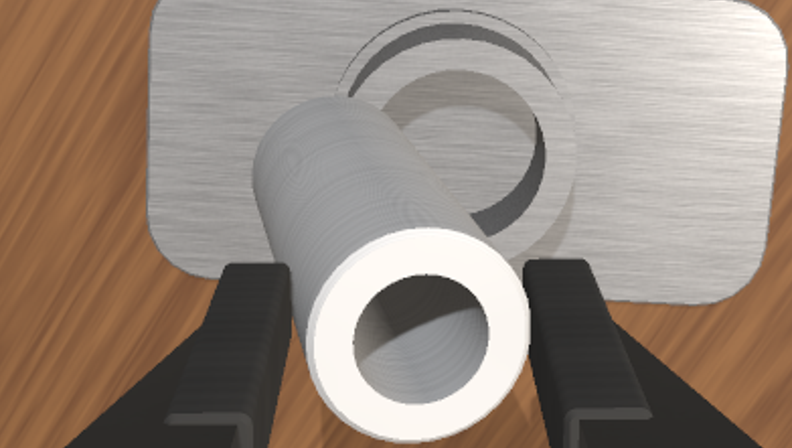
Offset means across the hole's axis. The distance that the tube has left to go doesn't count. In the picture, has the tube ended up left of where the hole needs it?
Yes
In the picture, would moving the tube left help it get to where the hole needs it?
No
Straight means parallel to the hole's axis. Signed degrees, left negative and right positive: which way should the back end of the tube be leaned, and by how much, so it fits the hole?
-11°
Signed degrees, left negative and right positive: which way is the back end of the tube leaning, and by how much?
+11°
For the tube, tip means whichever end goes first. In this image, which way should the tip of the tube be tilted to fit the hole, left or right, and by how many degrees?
Right, 11 degrees
